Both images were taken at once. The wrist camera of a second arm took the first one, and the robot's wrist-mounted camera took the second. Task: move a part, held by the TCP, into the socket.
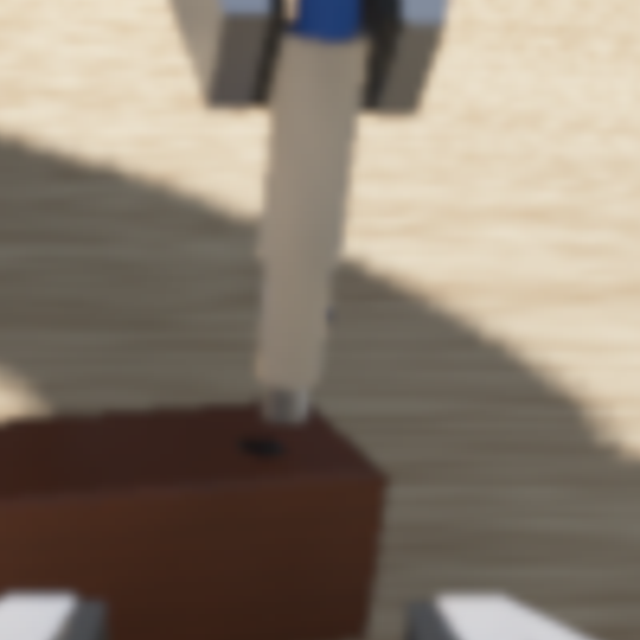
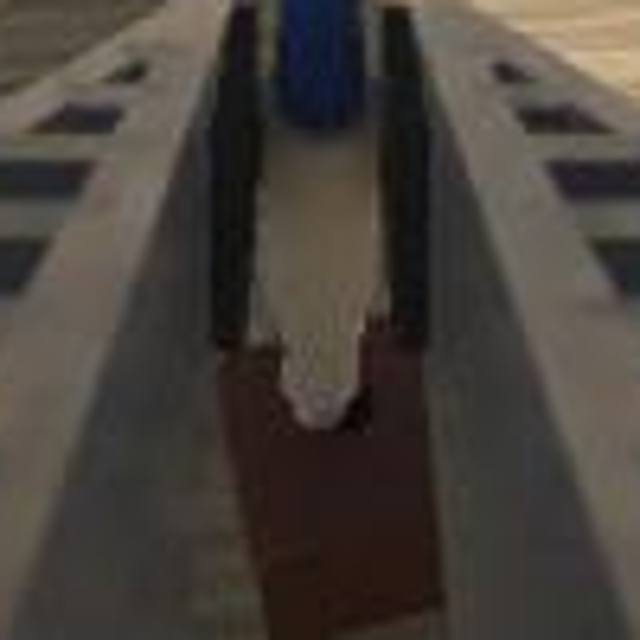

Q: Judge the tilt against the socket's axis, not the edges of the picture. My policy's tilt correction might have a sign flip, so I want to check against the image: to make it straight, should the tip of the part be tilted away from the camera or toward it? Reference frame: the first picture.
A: The tip should be tilted toward the camera.

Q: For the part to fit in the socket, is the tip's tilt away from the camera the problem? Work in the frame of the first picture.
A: Yes

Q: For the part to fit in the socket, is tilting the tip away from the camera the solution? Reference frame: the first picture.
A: No

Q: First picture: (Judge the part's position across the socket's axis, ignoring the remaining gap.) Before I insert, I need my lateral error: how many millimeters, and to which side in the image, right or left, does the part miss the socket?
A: 2 mm, right

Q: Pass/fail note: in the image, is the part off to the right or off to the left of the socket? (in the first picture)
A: Off to the right

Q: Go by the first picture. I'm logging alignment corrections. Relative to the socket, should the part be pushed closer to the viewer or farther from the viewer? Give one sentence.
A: It should be pushed closer to the viewer.
